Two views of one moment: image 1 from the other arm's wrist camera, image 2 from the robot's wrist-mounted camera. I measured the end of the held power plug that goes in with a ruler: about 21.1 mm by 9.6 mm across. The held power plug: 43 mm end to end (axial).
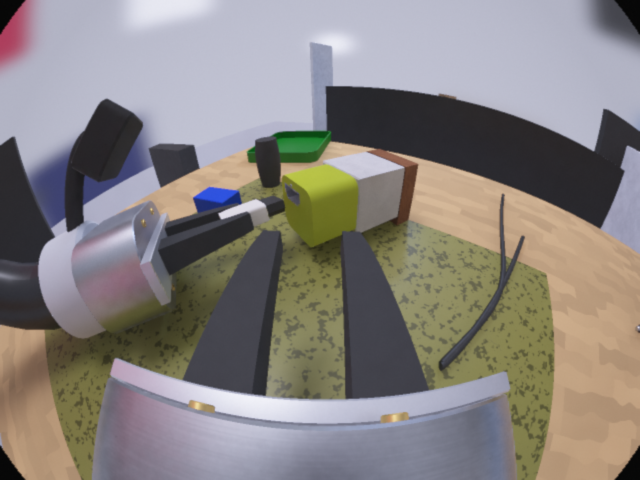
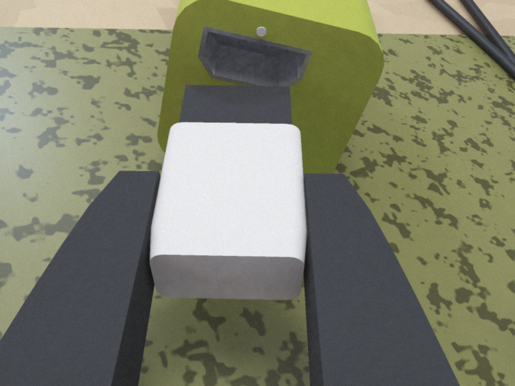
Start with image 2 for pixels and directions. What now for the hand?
Turn the held power plug 14 degrees clockwise, as seen from its rear end. Shift the held power plug 0.3 cm right and 0.4 cm towards the camera. Then slide it straight in.
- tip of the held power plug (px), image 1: (279, 203)
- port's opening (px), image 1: (292, 195)
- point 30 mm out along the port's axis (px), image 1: (253, 207)
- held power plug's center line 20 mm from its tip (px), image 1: (254, 212)
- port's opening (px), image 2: (252, 63)
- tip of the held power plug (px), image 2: (238, 104)
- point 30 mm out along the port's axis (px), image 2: (249, 154)
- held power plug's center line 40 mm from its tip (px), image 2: (228, 260)
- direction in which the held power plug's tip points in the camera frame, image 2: [0.02, -0.73, 0.68]
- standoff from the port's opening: 1.0 cm
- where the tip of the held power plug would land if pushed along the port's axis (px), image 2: (239, 77)
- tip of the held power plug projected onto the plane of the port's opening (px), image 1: (291, 199)
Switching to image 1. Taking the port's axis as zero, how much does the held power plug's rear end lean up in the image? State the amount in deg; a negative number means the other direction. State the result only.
-1
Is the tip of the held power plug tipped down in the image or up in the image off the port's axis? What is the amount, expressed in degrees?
up, 1 degree
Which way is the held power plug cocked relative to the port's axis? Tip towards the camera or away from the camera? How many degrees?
towards, 1 degree
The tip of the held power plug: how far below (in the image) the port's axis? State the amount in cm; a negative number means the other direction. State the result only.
+0.3
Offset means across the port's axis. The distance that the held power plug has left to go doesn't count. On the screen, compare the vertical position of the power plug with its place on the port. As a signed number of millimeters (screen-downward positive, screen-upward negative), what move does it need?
-3 mm
